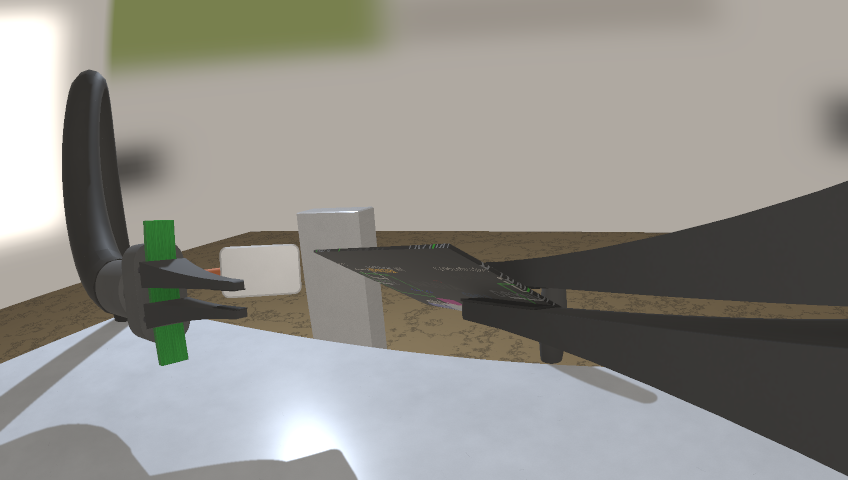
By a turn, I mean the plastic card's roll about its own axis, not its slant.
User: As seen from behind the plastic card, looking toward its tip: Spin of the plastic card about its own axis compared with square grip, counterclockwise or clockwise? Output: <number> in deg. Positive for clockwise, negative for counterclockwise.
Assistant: 22

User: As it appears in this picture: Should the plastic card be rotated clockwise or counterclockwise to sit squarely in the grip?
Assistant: counterclockwise
